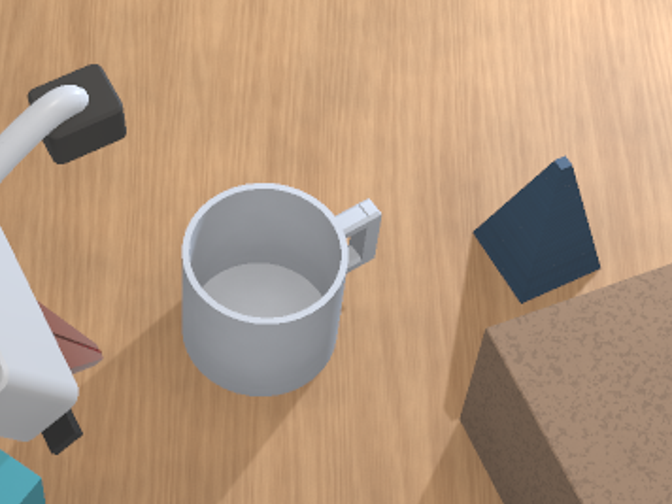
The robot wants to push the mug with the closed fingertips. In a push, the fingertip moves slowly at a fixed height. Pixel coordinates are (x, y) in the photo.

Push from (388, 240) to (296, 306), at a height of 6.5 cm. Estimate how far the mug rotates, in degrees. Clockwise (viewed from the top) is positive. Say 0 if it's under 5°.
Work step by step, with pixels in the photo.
In the photo, it goes mostly left.
The center of mass is at (270, 292). Projected to the push's height, it's at (273, 259).
The push's line passes below the center of mass.
Pushing left, below the center of mass, turns it clockwise.
Answer: 39
